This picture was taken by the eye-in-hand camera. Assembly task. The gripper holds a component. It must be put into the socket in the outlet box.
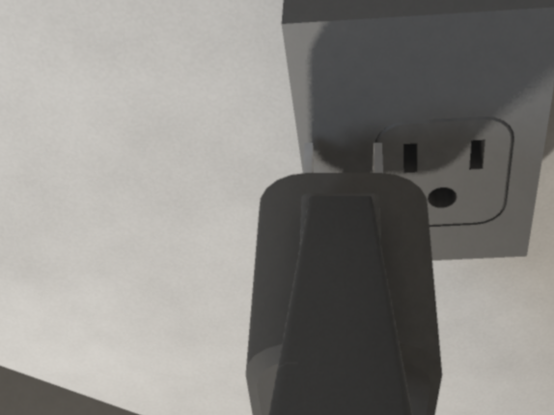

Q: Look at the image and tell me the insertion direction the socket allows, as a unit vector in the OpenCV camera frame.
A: [0.00, -0.78, 0.63]
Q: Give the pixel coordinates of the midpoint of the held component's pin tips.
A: (343, 173)
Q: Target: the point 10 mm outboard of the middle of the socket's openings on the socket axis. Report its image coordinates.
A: (447, 212)
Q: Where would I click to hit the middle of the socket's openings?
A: (443, 176)
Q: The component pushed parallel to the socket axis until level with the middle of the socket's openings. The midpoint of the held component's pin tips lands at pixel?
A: (343, 166)
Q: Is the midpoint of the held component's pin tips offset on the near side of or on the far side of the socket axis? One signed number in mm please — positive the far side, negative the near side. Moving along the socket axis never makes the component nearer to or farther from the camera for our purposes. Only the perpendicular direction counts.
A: -4
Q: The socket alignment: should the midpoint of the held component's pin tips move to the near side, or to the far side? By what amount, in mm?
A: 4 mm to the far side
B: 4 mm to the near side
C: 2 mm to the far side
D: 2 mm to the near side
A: A
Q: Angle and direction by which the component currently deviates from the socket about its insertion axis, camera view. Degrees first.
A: 4.0° clockwise
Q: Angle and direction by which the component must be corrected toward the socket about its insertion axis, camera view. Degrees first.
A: 4.0° counterclockwise
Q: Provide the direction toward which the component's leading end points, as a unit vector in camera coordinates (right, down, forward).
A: [0.00, -0.79, 0.61]
